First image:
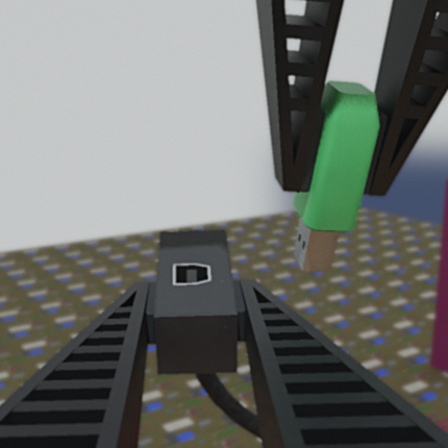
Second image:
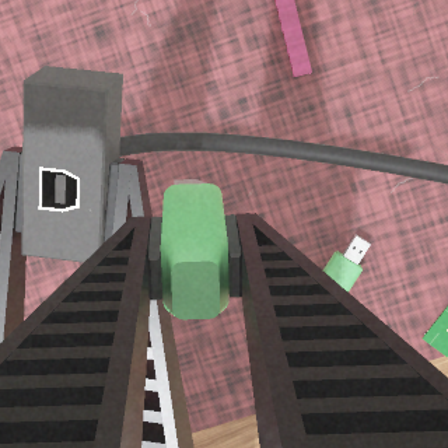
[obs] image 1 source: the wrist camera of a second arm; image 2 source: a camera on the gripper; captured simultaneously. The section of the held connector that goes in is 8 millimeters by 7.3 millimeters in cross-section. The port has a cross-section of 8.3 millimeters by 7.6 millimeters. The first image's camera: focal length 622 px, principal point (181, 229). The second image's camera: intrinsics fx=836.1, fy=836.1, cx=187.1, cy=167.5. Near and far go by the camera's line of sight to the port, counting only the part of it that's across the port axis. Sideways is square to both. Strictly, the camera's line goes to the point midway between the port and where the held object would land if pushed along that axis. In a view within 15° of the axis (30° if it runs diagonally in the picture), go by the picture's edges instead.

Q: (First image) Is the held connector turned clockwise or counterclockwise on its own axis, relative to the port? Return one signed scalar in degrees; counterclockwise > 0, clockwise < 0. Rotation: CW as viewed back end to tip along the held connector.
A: 6.0

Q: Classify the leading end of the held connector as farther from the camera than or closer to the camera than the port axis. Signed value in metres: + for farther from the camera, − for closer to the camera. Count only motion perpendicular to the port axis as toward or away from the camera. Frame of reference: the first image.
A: 0.0052

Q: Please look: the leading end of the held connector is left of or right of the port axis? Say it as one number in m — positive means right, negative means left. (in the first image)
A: 0.0280

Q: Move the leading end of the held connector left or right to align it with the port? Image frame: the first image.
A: Left

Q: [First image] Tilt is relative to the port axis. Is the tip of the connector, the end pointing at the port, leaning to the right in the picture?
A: No

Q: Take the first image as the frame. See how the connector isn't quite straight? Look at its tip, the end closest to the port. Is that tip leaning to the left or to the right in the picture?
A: Left

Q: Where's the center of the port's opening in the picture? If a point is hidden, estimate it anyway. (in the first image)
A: (191, 273)

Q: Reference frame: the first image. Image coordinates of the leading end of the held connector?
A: (312, 263)

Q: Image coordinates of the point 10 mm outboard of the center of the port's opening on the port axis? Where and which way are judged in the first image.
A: (190, 235)

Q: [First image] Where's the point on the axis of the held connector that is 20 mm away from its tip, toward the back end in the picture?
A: (329, 185)

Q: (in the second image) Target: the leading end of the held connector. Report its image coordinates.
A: (192, 197)

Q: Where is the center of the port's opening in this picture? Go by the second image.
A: (59, 190)

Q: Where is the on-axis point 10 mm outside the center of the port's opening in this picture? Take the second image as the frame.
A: (45, 207)

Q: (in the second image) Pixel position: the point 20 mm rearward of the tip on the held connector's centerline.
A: (194, 236)

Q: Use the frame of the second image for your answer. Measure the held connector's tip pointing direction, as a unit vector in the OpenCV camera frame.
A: [-0.01, -0.32, 0.95]

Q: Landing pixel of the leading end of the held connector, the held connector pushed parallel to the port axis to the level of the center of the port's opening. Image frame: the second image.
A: (193, 196)

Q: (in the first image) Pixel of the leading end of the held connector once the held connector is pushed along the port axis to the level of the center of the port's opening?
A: (312, 265)

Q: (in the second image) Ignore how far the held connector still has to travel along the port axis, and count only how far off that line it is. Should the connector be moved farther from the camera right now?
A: Yes

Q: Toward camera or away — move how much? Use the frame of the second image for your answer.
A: 14.0 mm away from the camera.
